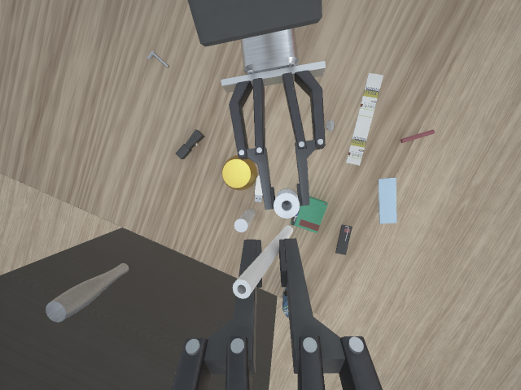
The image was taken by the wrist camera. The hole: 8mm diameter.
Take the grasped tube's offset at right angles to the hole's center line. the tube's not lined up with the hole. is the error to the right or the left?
to the right
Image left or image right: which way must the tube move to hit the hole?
Image left
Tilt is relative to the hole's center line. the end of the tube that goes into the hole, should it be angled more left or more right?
left
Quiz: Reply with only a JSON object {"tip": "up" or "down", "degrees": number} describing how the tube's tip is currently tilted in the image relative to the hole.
{"tip": "down", "degrees": 4}
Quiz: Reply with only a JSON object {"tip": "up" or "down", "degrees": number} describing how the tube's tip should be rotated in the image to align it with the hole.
{"tip": "up", "degrees": 4}
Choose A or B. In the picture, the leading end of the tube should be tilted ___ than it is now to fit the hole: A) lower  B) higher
B
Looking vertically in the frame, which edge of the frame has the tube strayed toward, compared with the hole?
The bottom edge
